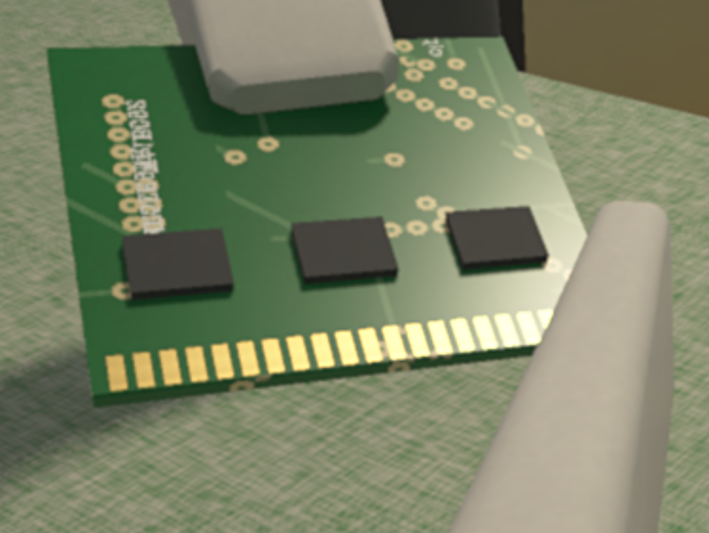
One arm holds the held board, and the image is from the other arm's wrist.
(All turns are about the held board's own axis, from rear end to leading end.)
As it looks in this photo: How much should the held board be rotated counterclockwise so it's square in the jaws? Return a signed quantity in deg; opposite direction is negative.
5
